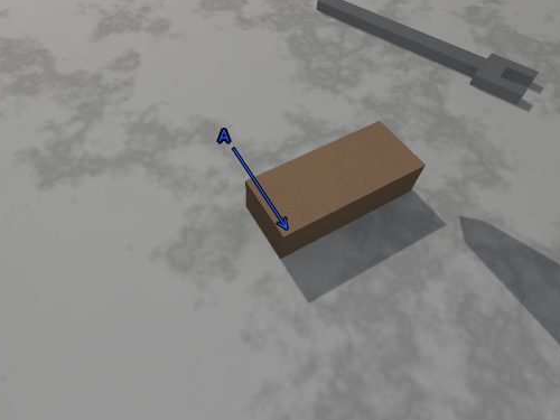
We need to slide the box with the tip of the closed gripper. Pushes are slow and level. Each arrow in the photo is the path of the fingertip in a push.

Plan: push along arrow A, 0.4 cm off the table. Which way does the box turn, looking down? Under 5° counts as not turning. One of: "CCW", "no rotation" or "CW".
CCW
